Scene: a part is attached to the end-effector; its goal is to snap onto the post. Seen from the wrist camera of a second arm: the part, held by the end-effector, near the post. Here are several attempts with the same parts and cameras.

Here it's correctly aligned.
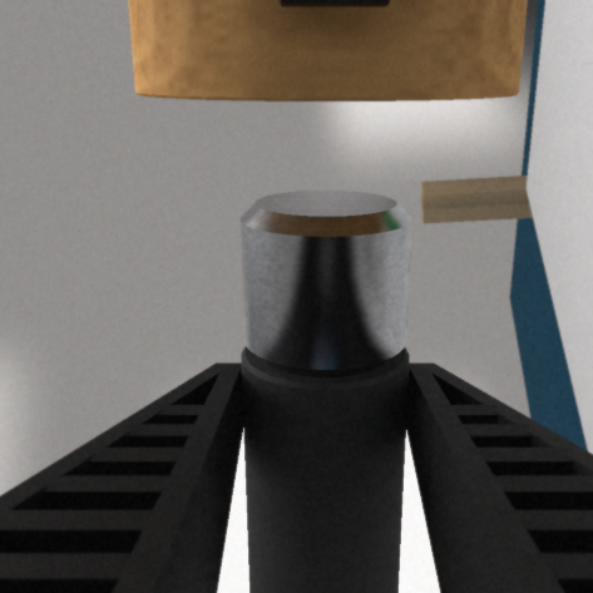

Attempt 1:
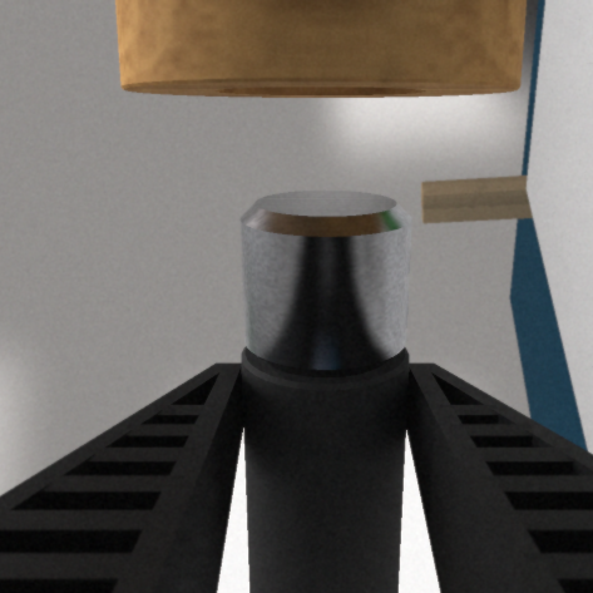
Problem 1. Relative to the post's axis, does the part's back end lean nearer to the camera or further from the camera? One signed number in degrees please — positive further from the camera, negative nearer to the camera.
4

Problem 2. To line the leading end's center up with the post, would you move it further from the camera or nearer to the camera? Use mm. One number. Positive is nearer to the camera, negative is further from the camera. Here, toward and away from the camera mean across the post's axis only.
-3.3

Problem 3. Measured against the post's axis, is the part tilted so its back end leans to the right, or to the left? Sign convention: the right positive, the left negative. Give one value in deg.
0
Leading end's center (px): (320, 91)
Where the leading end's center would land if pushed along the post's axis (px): (319, 206)

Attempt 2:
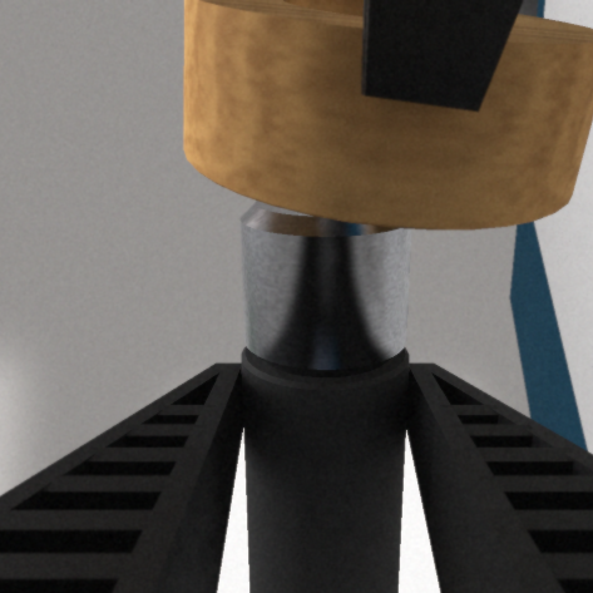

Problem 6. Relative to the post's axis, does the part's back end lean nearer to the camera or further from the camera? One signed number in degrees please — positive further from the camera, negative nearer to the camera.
-8

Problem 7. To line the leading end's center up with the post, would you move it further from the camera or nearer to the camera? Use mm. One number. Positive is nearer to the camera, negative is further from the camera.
-4.0

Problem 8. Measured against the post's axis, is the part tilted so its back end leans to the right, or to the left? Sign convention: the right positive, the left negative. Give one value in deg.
6
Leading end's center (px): (376, 160)
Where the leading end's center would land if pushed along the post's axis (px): (374, 208)

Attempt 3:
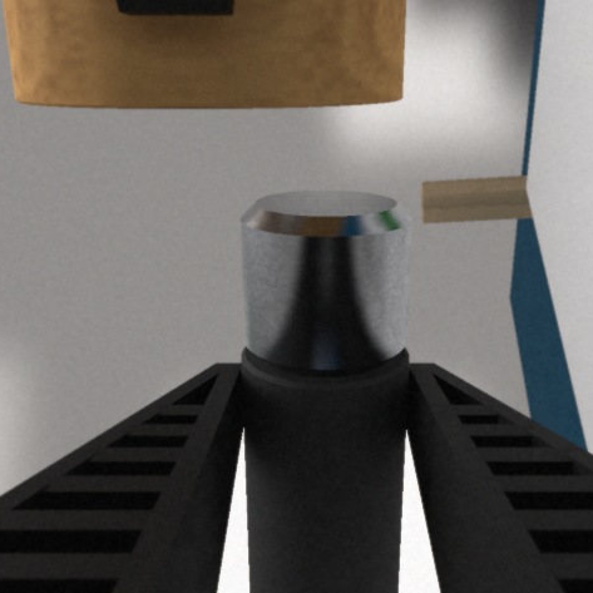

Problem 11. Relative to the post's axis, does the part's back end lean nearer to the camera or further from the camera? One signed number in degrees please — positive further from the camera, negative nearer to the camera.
0

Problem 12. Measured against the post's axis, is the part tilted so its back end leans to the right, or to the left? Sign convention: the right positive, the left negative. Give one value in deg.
0
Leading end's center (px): (215, 98)
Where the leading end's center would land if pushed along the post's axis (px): (220, 202)

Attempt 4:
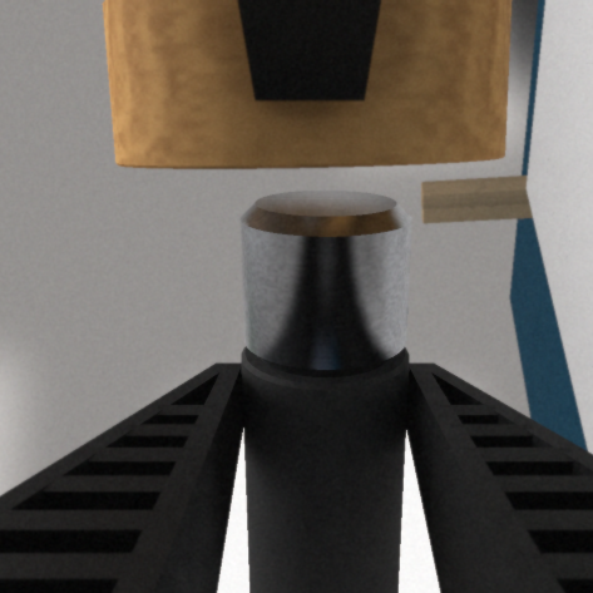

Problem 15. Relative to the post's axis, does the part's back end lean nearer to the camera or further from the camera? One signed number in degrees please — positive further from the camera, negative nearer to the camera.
5

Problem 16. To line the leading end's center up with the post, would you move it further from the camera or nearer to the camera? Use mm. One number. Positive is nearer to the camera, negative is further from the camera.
-3.9

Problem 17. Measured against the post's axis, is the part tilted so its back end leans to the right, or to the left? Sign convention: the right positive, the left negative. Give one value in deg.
-1
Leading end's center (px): (310, 159)
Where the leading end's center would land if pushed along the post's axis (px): (310, 207)

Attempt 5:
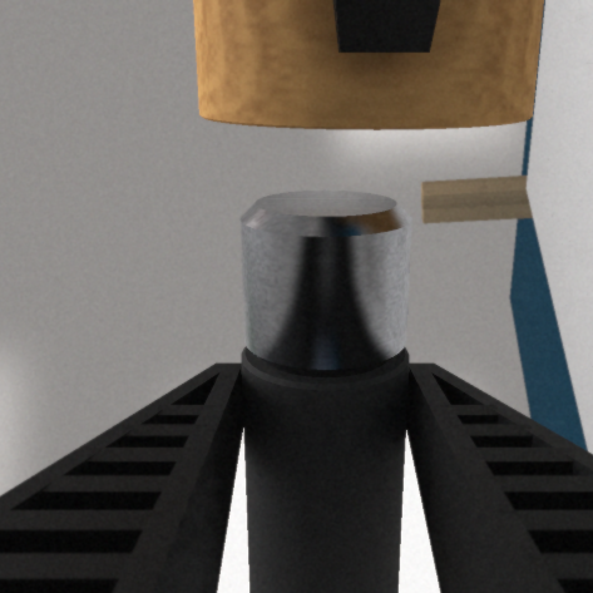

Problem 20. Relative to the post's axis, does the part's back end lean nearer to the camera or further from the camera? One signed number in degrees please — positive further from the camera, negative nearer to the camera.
-1

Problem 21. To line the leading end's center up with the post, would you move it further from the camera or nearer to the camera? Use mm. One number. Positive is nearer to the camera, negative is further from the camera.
12.6

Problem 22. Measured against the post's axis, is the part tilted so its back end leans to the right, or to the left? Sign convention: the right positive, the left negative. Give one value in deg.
0
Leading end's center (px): (363, 114)
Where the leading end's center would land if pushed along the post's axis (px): (361, 186)

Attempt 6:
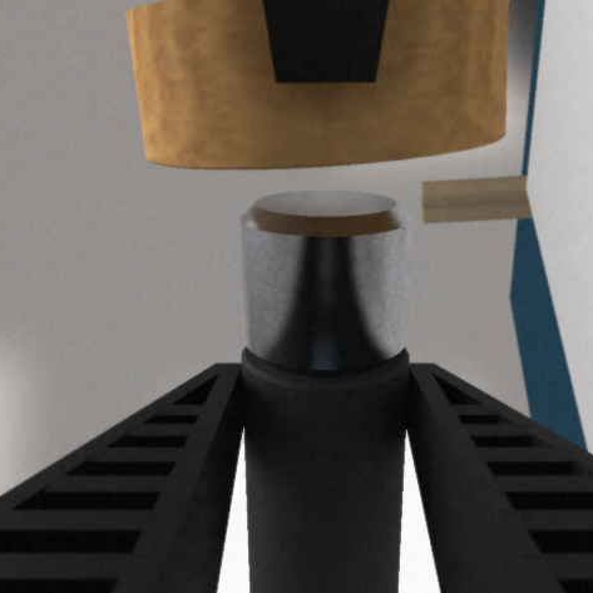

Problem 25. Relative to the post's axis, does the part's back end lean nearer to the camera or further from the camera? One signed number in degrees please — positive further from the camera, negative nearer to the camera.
0

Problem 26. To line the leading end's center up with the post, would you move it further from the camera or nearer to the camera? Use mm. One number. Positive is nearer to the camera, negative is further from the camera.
3.4

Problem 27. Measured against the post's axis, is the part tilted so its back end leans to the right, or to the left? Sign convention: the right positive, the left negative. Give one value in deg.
-4
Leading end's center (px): (324, 143)
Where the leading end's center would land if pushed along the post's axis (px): (324, 197)

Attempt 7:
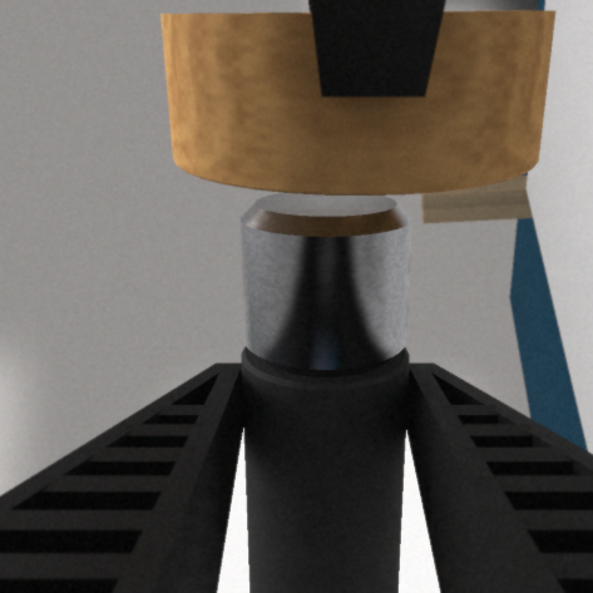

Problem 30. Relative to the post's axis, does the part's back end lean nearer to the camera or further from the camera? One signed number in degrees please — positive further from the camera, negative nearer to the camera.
-4

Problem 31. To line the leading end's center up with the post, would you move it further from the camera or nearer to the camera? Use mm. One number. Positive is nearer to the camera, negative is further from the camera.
2.1

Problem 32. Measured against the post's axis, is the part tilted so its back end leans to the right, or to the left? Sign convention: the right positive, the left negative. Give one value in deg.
0
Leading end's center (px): (353, 153)
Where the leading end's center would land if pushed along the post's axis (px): (352, 199)
